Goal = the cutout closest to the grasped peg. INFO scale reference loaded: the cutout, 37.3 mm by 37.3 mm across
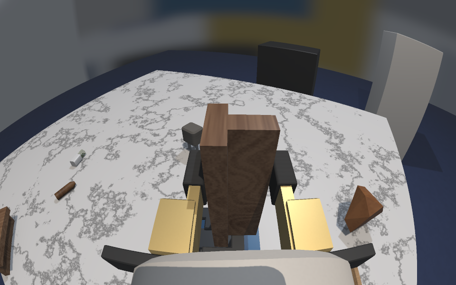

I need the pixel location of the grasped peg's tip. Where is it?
(235, 228)
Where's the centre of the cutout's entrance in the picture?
(207, 237)
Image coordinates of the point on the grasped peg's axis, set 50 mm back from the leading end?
(237, 193)
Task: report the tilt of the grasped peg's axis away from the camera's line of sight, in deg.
25.8 deg
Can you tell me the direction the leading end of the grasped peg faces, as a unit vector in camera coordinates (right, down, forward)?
[0.00, 0.77, 0.64]
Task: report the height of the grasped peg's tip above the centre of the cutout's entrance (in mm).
1 mm
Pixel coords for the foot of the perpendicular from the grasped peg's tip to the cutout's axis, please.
(207, 236)
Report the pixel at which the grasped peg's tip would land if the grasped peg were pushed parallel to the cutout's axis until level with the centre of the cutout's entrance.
(235, 229)
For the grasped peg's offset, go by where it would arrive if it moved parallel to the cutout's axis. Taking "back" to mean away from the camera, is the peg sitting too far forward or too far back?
too far back
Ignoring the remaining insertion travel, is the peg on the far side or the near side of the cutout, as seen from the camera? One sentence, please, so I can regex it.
It is on the far side.
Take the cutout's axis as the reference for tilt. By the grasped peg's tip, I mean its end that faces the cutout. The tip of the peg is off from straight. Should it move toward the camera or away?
toward
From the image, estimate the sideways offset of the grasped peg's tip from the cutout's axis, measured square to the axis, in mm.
24 mm
